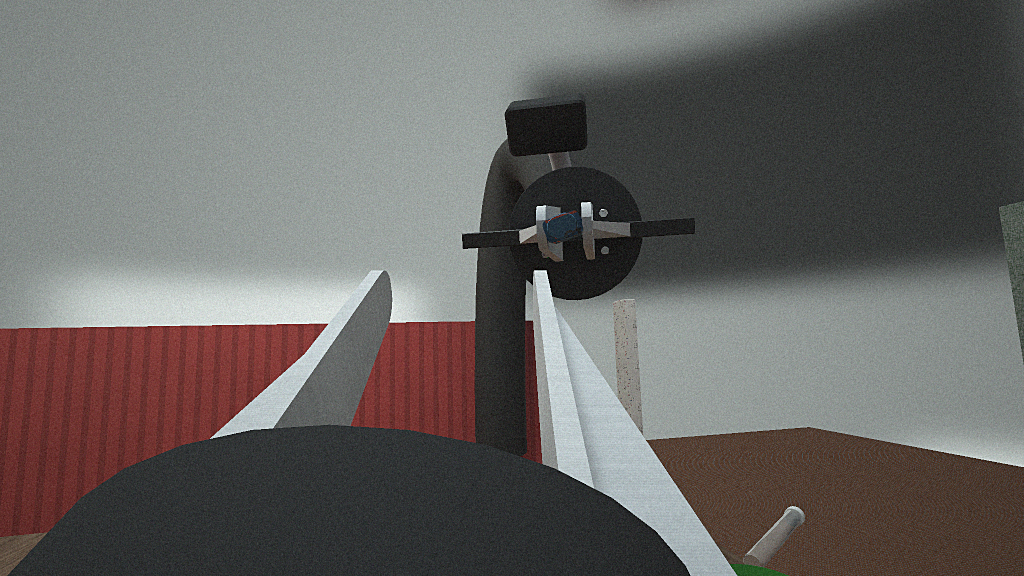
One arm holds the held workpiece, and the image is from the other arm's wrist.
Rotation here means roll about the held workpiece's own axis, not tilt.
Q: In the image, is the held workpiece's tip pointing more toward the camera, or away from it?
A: Toward
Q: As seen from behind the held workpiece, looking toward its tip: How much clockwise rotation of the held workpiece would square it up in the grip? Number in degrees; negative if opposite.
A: -16
